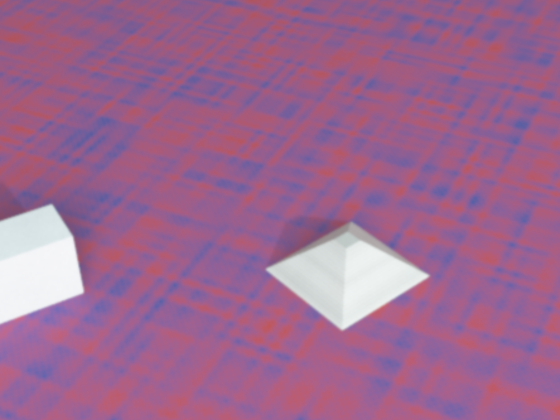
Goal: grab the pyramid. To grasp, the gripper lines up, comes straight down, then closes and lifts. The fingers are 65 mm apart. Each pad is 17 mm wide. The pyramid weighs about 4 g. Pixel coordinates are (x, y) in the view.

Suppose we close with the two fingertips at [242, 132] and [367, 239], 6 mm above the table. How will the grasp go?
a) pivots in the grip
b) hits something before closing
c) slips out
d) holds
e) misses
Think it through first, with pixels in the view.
Way in: a finger hits the pyramid at [343, 236].
Answer: b
